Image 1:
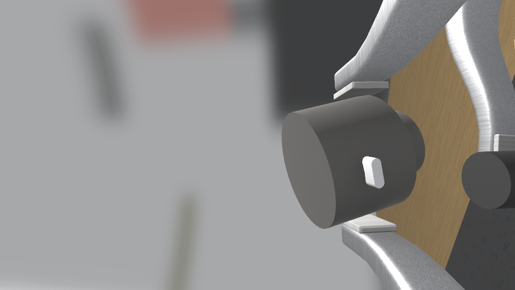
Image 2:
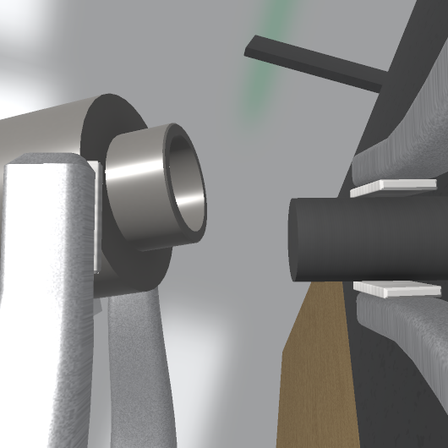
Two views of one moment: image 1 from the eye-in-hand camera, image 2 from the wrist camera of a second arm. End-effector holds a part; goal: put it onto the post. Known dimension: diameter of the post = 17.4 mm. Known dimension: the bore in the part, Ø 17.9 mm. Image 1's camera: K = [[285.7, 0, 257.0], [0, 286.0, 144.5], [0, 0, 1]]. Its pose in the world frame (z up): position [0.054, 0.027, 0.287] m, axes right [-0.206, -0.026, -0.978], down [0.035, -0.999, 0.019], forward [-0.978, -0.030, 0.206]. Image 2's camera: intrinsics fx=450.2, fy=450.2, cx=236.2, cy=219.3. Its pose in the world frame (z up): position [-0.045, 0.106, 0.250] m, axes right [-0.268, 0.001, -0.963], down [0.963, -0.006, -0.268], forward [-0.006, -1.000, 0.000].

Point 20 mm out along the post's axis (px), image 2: x=196, y=240
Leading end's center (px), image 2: x=188, y=183
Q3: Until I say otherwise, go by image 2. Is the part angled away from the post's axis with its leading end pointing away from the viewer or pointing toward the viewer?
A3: Toward
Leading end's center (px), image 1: x=399, y=142
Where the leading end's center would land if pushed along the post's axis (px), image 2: x=299, y=181
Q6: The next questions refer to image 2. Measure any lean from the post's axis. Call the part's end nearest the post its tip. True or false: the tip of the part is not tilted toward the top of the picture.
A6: False
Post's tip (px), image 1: x=483, y=180
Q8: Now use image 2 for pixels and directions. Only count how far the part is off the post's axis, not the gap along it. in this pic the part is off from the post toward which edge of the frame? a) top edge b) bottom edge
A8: a
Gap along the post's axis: 20 mm
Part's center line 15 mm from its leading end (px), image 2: x=113, y=197
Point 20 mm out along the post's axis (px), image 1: x=421, y=182
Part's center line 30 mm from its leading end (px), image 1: x=319, y=165
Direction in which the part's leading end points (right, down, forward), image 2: [0.96, -0.16, -0.21]
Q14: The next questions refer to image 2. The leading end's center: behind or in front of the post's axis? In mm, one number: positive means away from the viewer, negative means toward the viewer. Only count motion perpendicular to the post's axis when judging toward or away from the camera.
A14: -12
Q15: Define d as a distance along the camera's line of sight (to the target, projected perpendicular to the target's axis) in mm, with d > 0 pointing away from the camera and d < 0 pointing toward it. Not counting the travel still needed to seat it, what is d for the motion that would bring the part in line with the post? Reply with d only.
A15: 12
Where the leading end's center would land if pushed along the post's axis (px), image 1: x=455, y=140
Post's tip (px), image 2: x=292, y=239
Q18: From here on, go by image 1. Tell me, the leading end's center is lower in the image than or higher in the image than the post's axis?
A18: Higher
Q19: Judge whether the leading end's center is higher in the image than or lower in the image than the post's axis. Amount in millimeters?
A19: Higher, 13 mm
